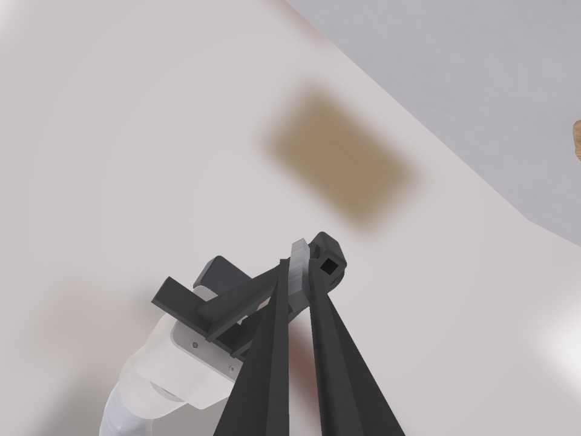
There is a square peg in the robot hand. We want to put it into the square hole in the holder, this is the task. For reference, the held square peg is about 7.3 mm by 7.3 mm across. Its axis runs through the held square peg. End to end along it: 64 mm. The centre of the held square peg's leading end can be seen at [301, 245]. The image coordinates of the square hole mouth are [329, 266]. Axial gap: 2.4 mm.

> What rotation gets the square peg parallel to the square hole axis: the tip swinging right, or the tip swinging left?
left

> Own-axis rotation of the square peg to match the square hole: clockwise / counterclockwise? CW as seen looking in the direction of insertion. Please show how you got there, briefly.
Across its tip, its midline runs from [295, 248] to [306, 243]
Matched to the square hole, that would run from [297, 250] to [305, 241]
So it's rolled about 23° clockwise
Final answer: counterclockwise

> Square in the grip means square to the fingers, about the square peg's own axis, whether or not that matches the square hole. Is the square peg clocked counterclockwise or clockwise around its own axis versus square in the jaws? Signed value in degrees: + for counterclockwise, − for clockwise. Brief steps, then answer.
Across its tip, its midline runs from [295, 248] to [306, 243]
Square in the fingers, that would run from [294, 245] to [307, 246]
So it's rolled about 29° counterclockwise
Final answer: 29

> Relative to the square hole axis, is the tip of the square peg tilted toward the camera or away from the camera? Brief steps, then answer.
If it were straight, the square peg would be seen about 24° from end-on
It's seen about 20° from end-on
Its rear end leans 24 - 20 = 4° toward the camera, so its tip points away from the camera
Final answer: away

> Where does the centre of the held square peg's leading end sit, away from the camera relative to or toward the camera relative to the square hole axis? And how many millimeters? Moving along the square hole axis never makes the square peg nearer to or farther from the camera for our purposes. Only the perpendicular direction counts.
toward, 17.9 mm

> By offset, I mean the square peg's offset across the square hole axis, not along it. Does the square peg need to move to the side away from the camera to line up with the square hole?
Yes
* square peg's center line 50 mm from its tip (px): [298, 285]
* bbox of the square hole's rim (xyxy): [319, 257, 339, 275]
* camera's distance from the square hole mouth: 20.9 cm
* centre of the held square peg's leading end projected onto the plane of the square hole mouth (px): [300, 244]
